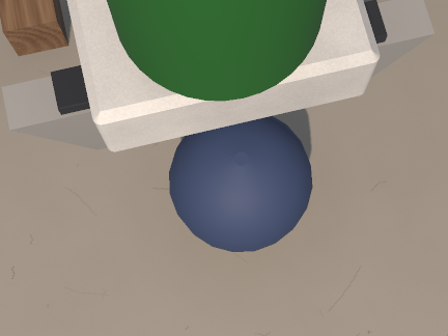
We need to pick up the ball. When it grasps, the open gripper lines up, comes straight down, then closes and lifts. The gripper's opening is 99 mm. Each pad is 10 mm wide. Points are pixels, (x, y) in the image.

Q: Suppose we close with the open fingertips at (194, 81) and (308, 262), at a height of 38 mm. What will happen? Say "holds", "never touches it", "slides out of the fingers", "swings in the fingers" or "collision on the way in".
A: holds
